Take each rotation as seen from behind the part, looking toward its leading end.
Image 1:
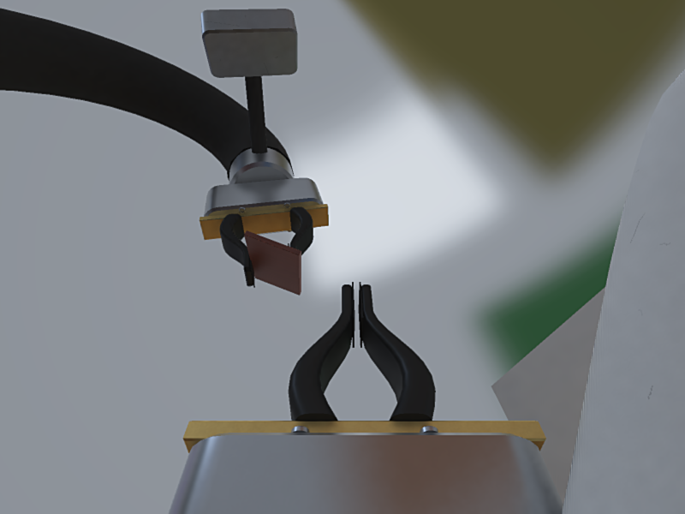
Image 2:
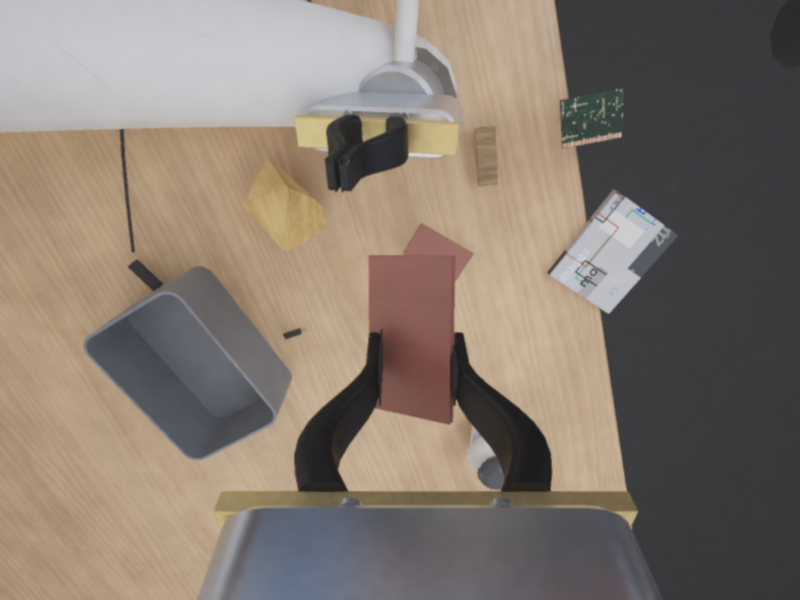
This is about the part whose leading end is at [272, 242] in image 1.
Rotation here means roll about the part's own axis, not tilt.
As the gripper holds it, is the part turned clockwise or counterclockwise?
Counterclockwise
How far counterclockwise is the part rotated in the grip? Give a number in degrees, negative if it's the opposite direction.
32
